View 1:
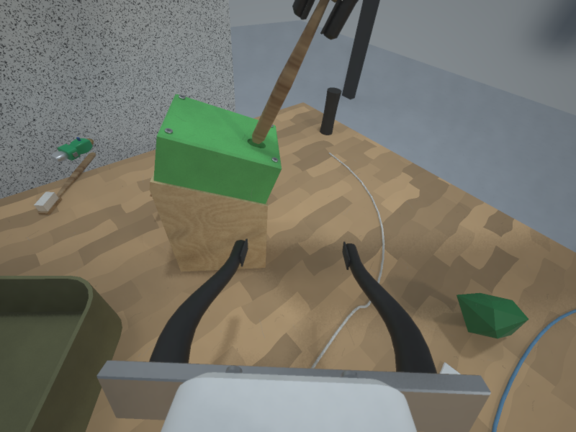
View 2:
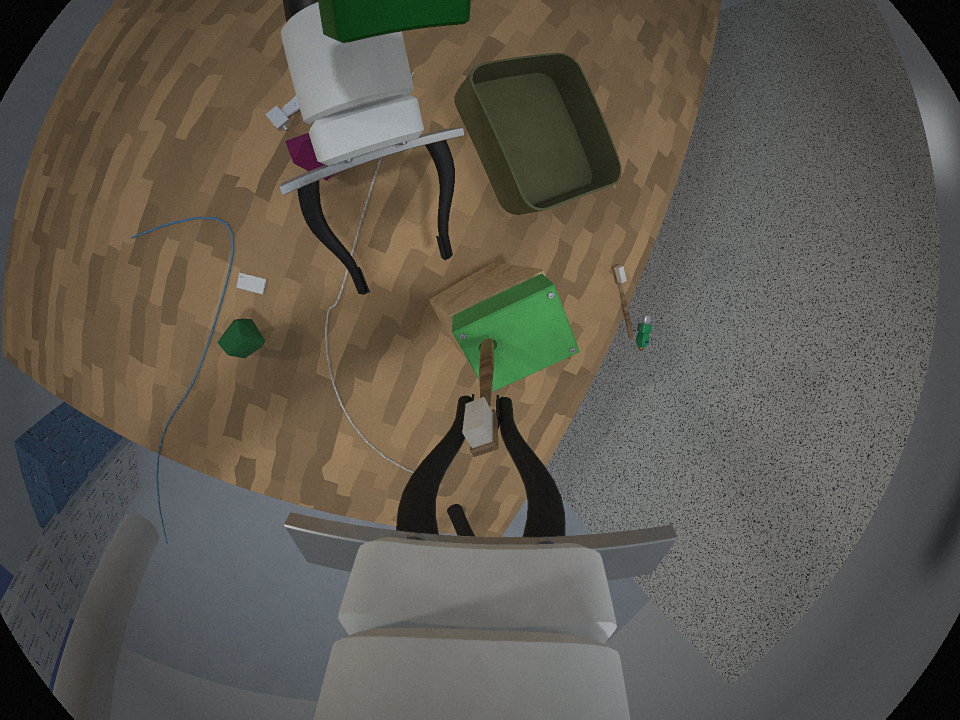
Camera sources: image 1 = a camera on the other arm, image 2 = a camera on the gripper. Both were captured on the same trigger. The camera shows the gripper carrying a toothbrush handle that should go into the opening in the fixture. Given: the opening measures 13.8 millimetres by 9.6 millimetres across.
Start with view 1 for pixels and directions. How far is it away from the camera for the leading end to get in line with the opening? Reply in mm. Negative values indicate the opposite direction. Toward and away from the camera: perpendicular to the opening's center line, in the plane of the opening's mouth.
6.8
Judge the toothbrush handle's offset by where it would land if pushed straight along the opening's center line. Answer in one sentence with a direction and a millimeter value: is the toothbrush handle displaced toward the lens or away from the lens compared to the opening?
It is displaced 6.8 mm toward the lens.
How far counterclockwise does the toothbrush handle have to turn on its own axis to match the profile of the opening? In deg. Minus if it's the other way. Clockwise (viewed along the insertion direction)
1
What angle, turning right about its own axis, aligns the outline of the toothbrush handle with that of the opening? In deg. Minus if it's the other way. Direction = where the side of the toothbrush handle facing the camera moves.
1
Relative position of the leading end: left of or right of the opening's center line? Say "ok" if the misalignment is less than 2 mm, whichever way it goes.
ok
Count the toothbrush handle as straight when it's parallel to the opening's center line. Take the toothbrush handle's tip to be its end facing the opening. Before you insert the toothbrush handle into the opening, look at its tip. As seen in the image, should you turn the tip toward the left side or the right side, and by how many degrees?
The right side, 5 degrees
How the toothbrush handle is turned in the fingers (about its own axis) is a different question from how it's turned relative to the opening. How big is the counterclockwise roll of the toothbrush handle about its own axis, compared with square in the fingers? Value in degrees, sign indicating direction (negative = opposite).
26
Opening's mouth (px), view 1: (256, 143)
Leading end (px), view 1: (255, 142)
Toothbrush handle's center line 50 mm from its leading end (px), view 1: (289, 73)
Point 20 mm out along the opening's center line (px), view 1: (265, 118)
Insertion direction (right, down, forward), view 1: [-0.38, 0.67, 0.64]
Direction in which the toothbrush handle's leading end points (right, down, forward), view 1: [-0.46, 0.61, 0.64]
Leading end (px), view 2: (487, 340)
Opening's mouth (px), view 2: (487, 346)
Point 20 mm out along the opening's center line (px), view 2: (490, 358)
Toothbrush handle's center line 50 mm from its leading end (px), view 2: (486, 374)
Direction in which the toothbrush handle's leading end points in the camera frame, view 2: [0.03, -0.44, 0.90]
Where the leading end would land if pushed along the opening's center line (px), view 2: (486, 337)
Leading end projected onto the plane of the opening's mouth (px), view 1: (253, 147)
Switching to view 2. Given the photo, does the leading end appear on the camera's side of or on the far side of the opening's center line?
Camera's side
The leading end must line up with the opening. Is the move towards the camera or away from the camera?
Away
